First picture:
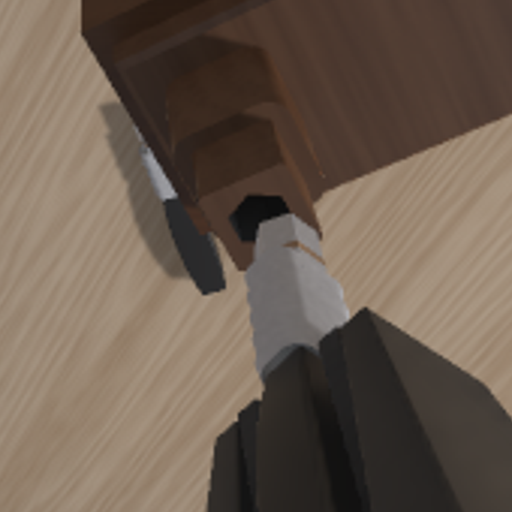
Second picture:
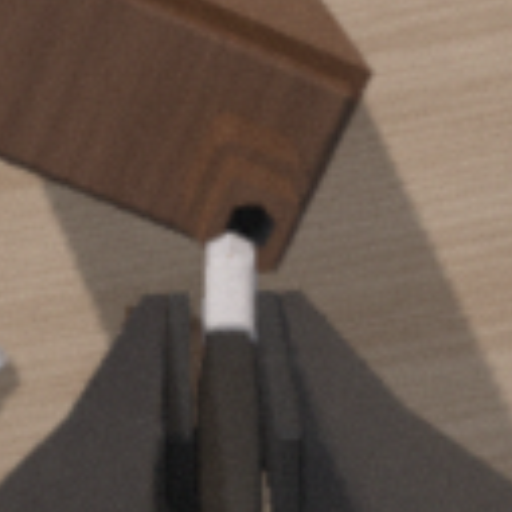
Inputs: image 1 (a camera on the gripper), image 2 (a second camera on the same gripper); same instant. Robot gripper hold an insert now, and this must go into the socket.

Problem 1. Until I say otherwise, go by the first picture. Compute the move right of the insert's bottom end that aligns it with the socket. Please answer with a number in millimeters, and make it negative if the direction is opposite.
-1.7
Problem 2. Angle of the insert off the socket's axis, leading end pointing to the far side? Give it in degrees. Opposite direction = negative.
7
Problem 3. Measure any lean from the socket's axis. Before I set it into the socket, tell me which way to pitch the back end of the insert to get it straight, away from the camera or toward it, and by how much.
Away from the camera by 7°
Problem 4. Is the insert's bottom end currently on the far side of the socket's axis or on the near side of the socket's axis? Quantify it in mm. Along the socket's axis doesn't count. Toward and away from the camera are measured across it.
2.2 mm to the near side
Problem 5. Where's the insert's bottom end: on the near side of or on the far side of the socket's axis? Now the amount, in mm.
2.2 mm to the near side
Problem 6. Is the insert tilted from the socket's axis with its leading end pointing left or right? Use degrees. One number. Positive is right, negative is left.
2
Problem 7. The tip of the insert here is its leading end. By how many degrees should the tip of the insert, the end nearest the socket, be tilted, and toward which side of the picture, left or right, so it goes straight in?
2° to the left
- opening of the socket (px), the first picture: [261, 219]
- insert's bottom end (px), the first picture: [284, 240]
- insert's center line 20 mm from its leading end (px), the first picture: [311, 374]
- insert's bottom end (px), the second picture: [230, 254]
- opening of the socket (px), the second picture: [249, 226]
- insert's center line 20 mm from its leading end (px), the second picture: [230, 350]
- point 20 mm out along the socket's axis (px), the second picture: [260, 293]
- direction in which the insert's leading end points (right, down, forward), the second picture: [0.02, -0.32, 0.95]
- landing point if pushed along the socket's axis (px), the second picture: [228, 232]
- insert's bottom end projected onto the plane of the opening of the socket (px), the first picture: [273, 197]
